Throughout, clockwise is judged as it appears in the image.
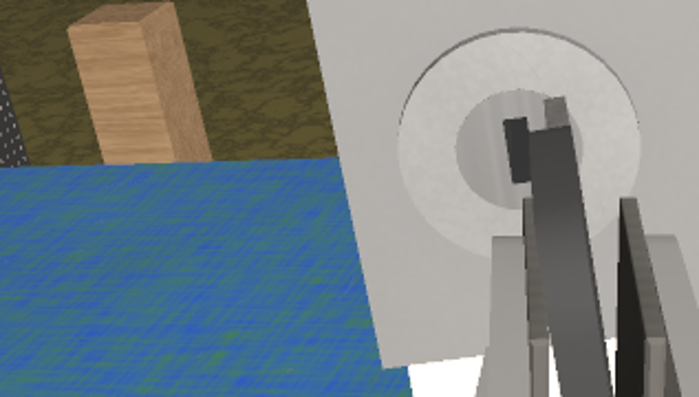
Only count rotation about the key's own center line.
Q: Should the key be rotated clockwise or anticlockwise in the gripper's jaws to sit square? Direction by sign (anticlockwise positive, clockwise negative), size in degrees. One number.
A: -9.1
